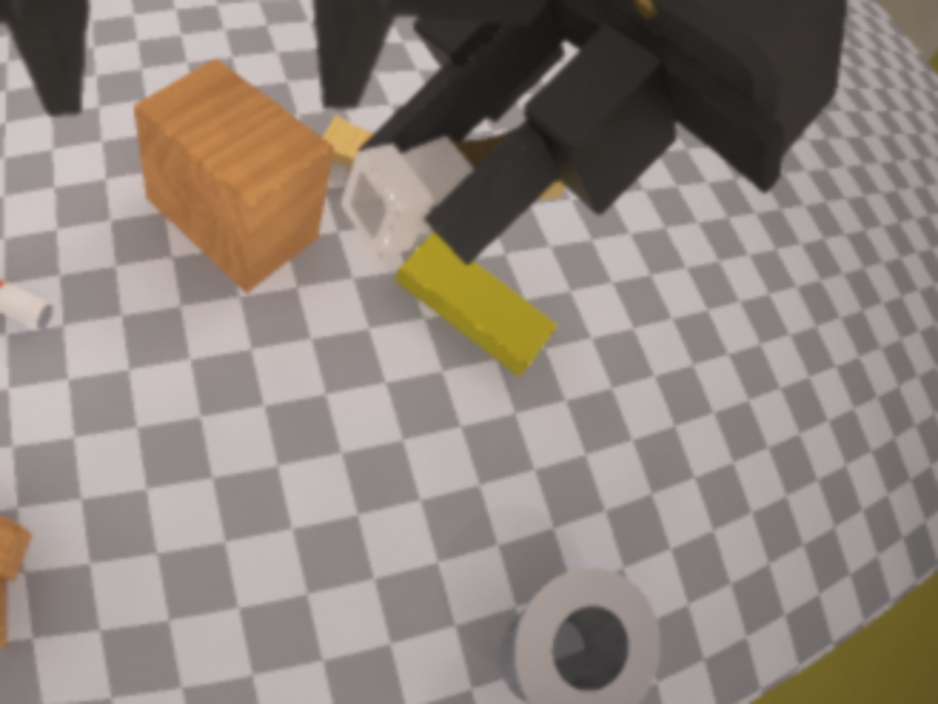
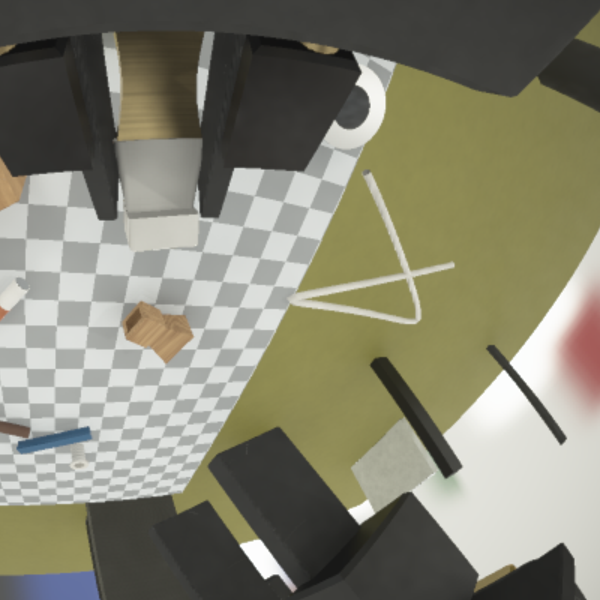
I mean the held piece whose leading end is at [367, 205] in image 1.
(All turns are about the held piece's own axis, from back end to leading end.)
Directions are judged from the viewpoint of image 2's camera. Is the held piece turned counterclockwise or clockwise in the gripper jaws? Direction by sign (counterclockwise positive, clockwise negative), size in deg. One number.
+9.5
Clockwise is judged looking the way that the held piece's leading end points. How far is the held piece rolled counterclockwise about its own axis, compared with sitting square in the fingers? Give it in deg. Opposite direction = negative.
+9.5
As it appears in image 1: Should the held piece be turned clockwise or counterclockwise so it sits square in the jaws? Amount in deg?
Counterclockwise, 9.5°
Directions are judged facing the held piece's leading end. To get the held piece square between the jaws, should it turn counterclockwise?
Yes
